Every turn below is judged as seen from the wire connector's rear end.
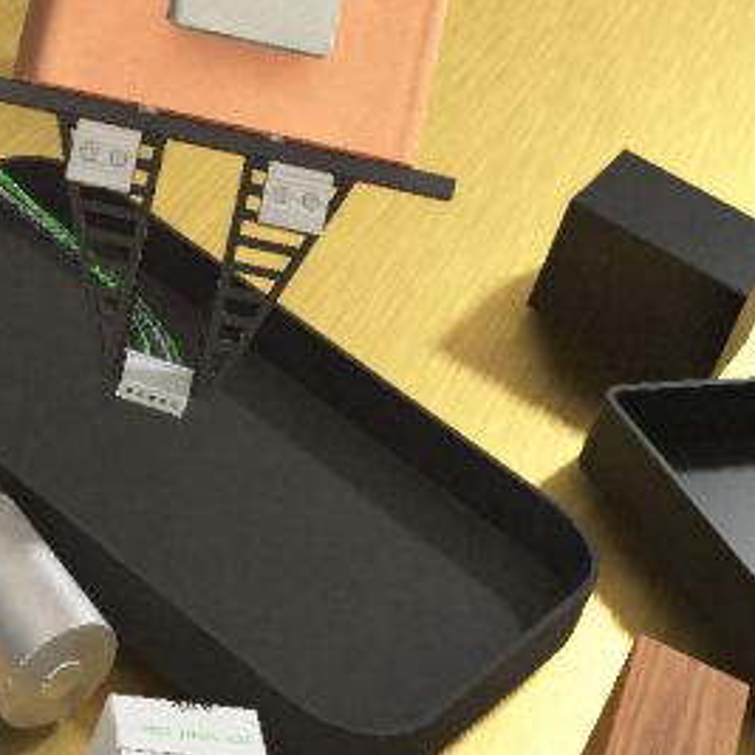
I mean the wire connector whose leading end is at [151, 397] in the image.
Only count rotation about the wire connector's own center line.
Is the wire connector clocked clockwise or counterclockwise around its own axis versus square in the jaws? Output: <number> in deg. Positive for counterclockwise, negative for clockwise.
6
